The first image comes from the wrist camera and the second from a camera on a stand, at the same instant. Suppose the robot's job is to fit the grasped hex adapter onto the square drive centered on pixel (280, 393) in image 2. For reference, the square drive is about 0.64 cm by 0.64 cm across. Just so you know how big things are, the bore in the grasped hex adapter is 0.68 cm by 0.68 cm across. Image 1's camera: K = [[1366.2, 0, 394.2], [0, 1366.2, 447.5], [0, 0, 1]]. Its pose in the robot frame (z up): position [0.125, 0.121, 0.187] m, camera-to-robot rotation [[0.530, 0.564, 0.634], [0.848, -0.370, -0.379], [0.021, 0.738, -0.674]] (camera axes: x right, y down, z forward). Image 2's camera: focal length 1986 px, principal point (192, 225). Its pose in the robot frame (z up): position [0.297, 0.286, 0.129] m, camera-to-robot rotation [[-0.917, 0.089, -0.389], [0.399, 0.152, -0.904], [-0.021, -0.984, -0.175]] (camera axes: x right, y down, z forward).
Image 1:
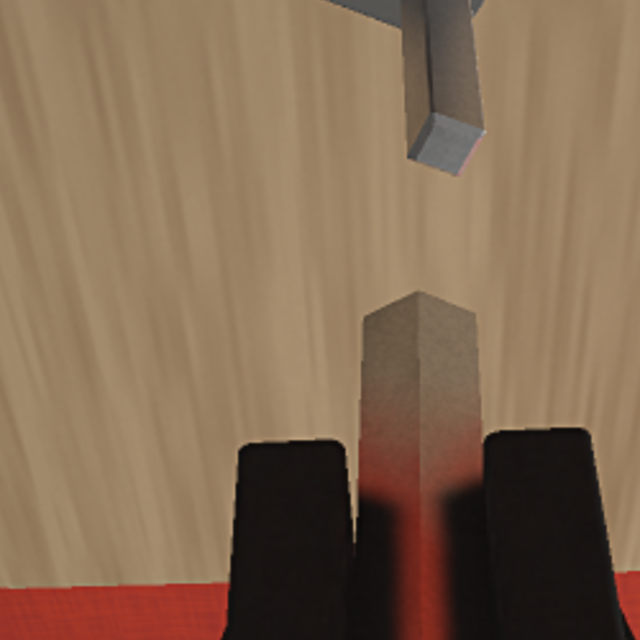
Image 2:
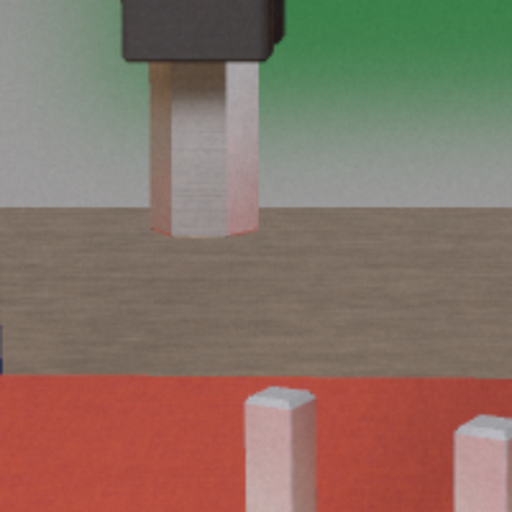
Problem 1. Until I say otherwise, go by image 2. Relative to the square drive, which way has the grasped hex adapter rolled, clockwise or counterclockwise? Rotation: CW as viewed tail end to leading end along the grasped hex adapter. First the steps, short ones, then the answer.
Across its leading end, its midline runs from (153, 229) to (254, 231)
Matched to the square drive, that would run from (161, 226) to (247, 234)
So it's rolled about 26° counterclockwise
So: counterclockwise

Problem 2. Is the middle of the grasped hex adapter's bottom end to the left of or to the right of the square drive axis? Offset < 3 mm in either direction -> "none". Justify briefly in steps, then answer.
Leading end at (204, 230), square drive at (280, 393)
Gap along the axis ≈ 18.6 mm
Pushed straight on, it lands at (207, 385)
Its miss has a component of 72.7 px left
Scale that way ≈ 8.52 px/mm
Offset = 72.7 / 8.52 = 8.5 mm
So: left

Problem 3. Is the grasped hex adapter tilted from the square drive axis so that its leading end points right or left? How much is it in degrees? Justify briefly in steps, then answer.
Leading end at (204, 230)
10 mm back along its center line: (203, 145)
If it were straight, that would be at (202, 145)
The difference has a component of 1.5 px right
At about 8.61 px/mm, that's 1.5 / 8.61 = 0.2 mm
Its tail end leans asin(0.2 / 10) = 1° that way, so its leading end points left
So: left, 1°

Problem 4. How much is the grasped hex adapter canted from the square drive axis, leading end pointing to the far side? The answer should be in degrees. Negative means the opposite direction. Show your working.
If it were straight, the grasped hex adapter would be seen about 80° from end-on
It's seen about 81° from end-on
Its tail end leans 81 - 80 = 1° to the far side, so its leading end points to the near side
So: -1

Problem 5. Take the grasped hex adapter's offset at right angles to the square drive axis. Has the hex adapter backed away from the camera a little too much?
Yes

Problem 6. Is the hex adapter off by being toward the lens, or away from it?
Away from the lens, 4.3 mm.
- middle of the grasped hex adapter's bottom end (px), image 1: (420, 337)
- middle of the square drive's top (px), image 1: (446, 149)
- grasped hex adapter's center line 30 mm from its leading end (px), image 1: (423, 577)
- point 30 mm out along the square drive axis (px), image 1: (462, 350)
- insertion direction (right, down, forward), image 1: [-0.02, -0.74, 0.67]
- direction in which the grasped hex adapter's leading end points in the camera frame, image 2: [0.00, 0.99, 0.15]
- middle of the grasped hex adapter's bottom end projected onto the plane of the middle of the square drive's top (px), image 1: (414, 219)

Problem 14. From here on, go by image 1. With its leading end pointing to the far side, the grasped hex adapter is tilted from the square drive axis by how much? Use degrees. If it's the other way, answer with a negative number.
1

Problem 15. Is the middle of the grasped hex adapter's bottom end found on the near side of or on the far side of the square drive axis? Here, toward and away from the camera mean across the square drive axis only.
far side

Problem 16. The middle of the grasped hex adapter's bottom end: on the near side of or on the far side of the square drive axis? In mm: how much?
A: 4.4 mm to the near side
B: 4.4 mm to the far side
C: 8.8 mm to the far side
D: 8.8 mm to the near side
C
